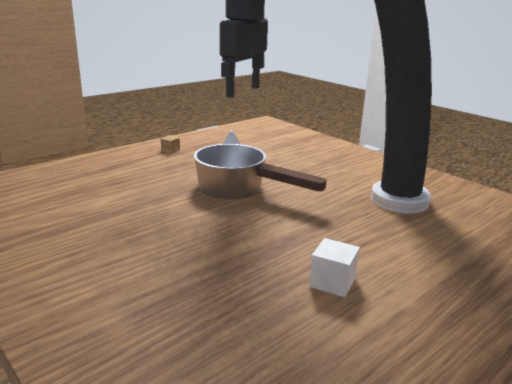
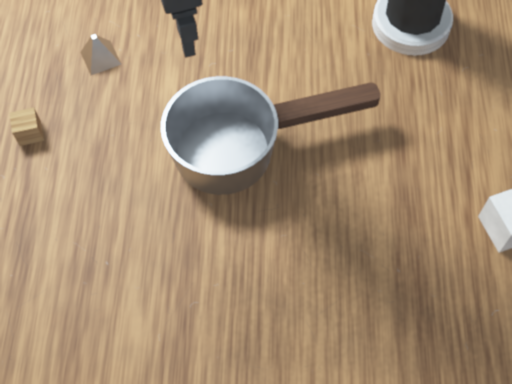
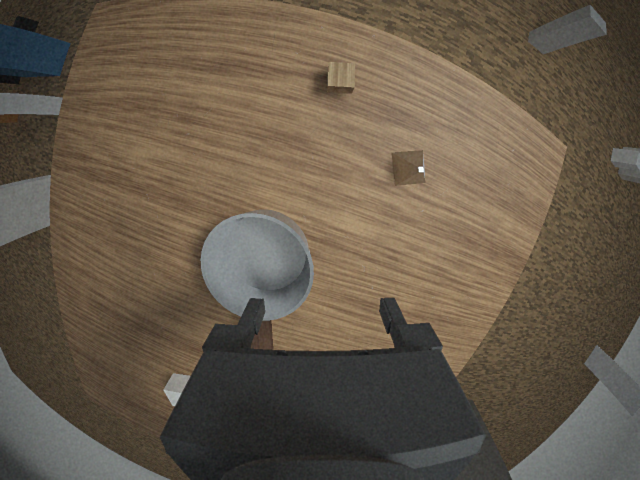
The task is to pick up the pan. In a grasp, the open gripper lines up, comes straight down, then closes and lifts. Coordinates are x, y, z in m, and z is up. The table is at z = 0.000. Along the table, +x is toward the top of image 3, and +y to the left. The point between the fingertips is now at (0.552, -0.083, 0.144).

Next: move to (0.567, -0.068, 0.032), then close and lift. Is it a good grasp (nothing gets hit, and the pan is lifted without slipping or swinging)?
No.
